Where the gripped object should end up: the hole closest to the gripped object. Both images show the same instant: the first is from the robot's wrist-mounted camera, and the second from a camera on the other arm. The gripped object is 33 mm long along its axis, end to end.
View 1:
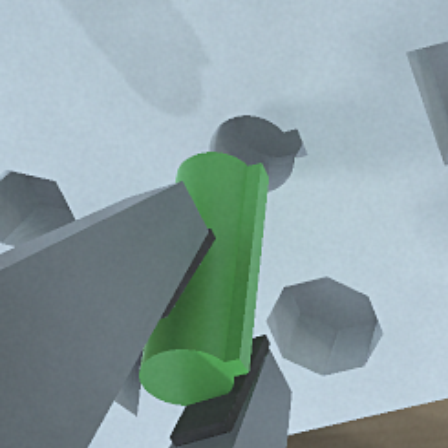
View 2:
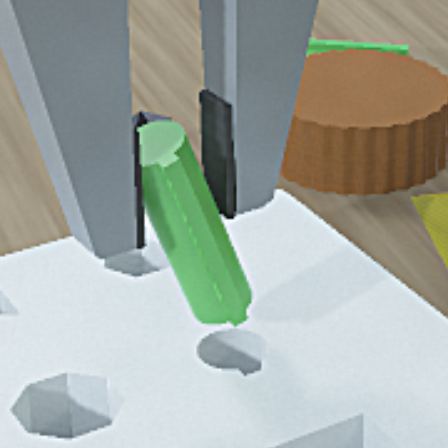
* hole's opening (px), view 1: (251, 155)
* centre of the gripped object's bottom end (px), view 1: (216, 181)
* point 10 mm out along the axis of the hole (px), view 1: (233, 184)
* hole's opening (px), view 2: (232, 348)
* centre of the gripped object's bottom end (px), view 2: (222, 301)
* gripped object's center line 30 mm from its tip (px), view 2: (157, 156)
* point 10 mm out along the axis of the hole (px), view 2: (231, 294)
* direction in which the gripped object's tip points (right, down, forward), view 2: [0.27, 0.71, 0.64]
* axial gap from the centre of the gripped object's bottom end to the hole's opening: 0.0071 m
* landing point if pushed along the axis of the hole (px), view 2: (223, 339)
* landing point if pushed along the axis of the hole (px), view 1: (230, 160)
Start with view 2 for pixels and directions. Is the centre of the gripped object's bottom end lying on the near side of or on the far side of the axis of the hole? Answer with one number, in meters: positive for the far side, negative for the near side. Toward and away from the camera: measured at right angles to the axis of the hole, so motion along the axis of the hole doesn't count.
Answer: 0.0027
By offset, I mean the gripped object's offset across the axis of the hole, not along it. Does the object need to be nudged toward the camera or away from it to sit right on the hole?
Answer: Toward it
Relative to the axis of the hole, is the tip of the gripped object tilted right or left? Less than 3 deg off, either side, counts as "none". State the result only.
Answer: right
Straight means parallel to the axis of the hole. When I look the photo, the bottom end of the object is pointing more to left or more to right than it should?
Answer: right
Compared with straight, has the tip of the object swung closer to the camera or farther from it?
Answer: farther
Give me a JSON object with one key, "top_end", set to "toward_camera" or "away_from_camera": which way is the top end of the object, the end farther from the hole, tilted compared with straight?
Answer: {"top_end": "toward_camera"}
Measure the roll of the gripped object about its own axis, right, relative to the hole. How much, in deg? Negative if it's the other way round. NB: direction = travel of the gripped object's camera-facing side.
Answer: -3
